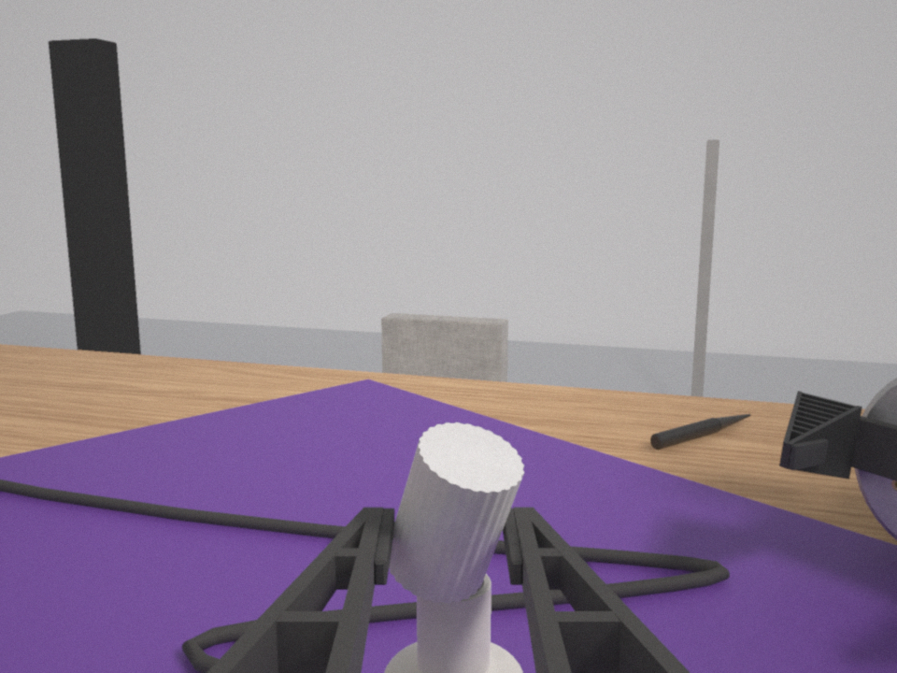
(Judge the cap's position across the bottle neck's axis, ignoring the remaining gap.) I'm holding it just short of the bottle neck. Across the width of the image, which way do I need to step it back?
To the right.

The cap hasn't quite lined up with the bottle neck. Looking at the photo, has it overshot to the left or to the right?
It has overshot to the left.

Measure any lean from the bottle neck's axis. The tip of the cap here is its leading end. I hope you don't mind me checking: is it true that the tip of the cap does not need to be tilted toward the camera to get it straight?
No

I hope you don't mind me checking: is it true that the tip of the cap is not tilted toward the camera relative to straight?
Yes

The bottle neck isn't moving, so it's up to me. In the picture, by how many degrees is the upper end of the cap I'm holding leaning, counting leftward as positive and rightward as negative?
-14°
